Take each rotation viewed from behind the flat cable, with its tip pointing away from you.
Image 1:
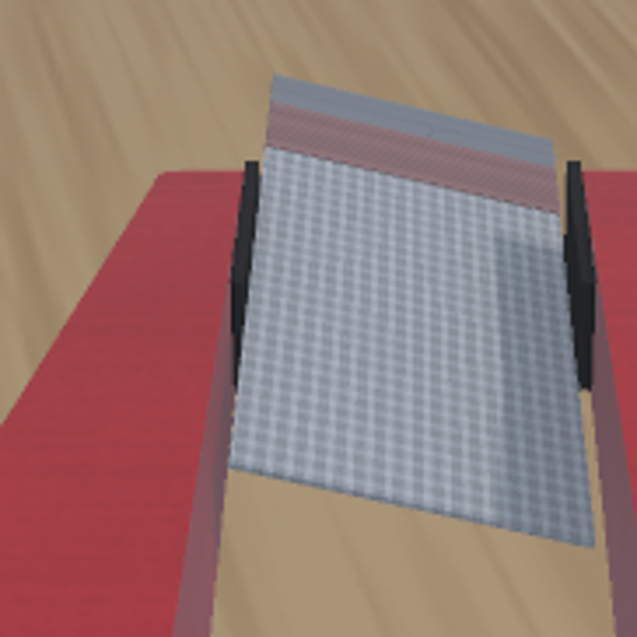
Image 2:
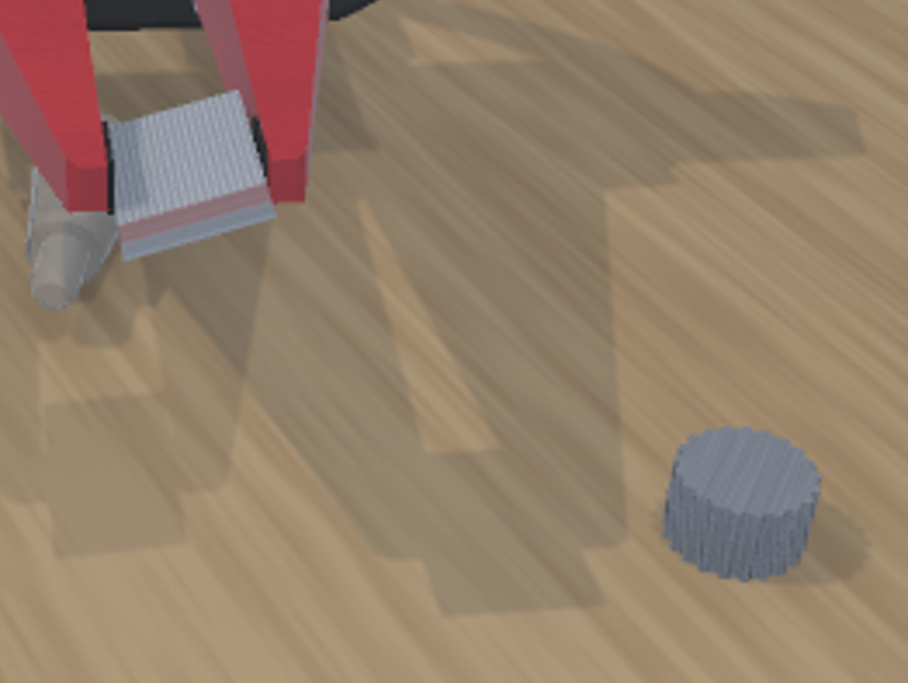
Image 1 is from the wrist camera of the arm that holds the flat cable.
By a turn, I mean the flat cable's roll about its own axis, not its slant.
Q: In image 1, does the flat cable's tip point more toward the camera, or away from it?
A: Away
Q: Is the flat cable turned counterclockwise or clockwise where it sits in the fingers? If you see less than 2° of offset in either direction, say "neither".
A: Clockwise
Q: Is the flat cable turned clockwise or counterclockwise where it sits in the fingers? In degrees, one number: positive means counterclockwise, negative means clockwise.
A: -15
